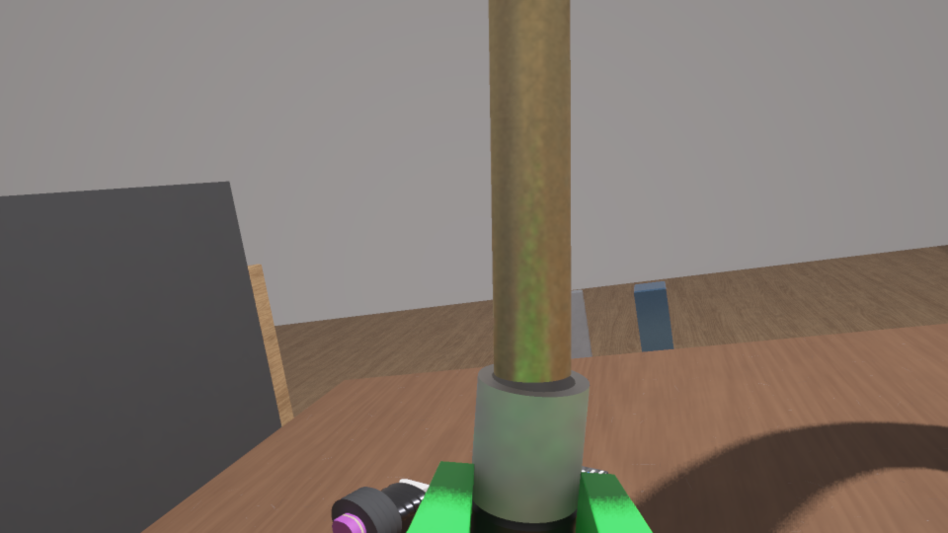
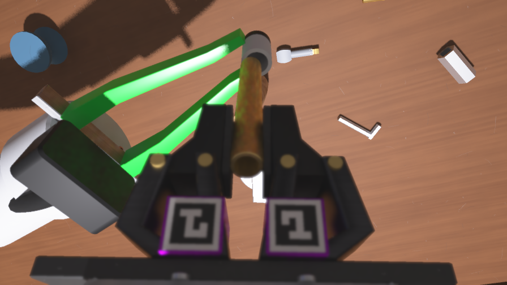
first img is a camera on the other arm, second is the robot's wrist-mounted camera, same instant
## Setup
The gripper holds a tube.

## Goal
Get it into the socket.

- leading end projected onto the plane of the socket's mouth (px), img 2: (250, 65)
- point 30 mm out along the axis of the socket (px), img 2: (256, 92)
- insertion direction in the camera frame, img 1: [-0.07, 0.99, 0.16]
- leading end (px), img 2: (250, 66)

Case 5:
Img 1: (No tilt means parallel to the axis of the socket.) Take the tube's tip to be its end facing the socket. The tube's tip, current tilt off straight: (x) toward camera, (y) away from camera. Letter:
x

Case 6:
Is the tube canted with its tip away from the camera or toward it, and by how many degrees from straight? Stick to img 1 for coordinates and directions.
Tip toward the camera, 3°
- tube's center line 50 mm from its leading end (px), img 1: (529, 12)
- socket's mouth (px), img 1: (533, 378)
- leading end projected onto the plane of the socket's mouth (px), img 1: (531, 384)
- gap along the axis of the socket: 1.9 mm

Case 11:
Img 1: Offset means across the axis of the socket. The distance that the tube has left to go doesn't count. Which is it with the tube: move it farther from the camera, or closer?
Move it farther from the camera, 3.4 mm.

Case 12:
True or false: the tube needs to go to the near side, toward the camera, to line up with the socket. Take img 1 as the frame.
False
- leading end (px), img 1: (532, 372)
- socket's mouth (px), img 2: (256, 62)
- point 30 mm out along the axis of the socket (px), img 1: (550, 175)
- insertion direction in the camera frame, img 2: [0.01, -0.64, 0.77]
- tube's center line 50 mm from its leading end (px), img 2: (248, 112)
